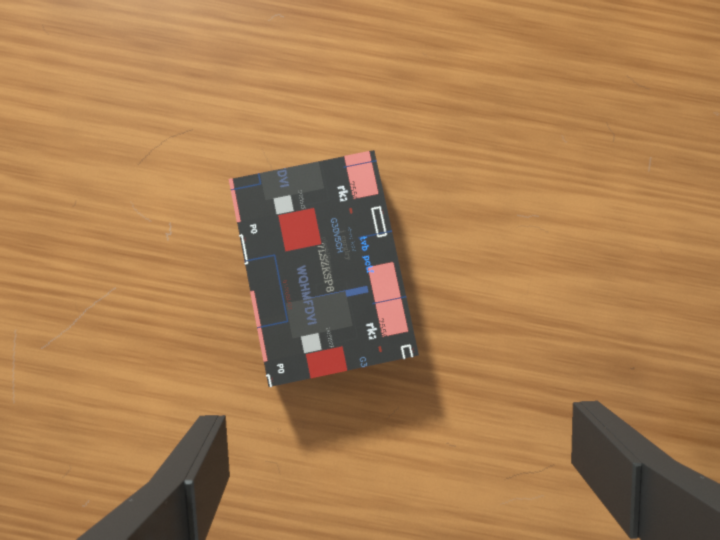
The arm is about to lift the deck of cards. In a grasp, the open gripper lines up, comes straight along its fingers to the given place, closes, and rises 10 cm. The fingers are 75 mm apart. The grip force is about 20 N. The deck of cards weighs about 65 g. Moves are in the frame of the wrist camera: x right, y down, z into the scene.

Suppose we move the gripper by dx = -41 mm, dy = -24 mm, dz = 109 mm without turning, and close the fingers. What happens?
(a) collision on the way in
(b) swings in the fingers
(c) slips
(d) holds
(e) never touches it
a
